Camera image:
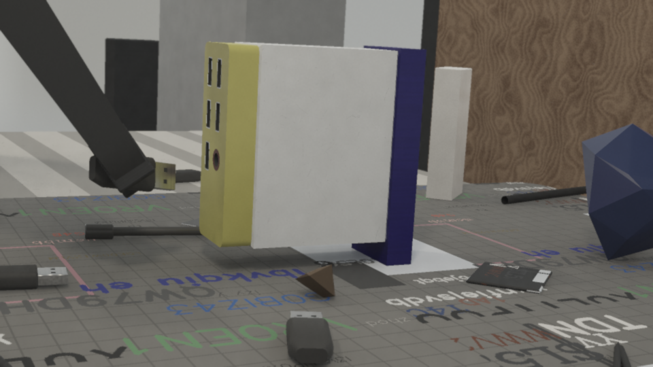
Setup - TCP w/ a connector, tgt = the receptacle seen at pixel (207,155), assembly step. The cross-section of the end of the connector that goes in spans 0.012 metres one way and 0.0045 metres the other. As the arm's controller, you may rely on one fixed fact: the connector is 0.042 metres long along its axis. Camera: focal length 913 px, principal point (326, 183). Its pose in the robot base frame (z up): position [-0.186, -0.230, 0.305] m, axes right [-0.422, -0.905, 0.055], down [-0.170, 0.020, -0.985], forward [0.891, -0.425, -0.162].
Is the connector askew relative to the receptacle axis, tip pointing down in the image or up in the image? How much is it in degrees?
Down, 7 degrees
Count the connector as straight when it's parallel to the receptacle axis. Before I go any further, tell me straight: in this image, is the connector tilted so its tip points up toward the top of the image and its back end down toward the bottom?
No
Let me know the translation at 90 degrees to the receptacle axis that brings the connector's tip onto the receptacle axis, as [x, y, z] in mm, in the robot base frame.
[0.5, 0.0, 9.9]
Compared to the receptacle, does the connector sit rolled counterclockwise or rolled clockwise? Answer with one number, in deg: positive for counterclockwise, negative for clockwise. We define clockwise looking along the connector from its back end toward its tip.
+16
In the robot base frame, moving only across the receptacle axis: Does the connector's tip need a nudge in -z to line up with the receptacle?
No
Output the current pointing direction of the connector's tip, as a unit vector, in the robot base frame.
[0.31, -0.94, -0.17]
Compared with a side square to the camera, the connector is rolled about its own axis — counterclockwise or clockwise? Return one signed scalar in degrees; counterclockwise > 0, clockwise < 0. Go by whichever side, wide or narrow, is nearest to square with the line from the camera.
+10
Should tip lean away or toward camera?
toward
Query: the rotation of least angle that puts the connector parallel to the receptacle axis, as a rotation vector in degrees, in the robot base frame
[-10, 0, -18]
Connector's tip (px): (173, 177)
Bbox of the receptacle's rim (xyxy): [205, 141, 209, 169]
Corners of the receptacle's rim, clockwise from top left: (206, 141), (209, 143), (208, 169), (205, 168)
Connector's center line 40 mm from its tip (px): (95, 168)
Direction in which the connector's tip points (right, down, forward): [0.71, 0.09, 0.70]
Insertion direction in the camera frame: [0.91, -0.02, 0.42]
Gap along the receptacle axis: 16.1 mm
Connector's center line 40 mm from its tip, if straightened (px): (83, 179)
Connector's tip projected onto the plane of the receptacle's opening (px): (206, 176)
